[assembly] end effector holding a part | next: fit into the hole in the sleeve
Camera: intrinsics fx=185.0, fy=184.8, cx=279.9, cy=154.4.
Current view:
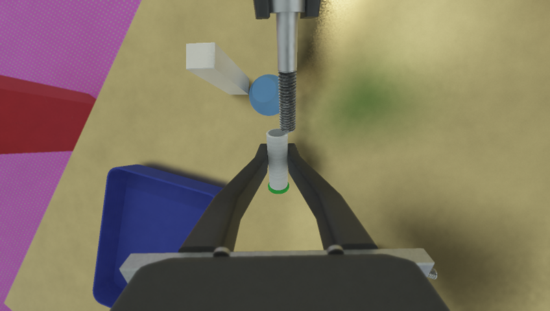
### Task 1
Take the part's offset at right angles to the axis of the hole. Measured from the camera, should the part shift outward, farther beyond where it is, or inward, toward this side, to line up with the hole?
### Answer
Inward
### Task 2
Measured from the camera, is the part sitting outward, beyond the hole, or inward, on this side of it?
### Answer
Outward
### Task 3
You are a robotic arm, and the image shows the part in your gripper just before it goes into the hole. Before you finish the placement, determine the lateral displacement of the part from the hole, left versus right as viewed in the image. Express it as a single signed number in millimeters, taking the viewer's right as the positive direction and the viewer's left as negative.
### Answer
+8 mm
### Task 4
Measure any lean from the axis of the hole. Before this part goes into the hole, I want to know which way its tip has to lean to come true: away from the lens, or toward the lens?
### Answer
Toward the lens
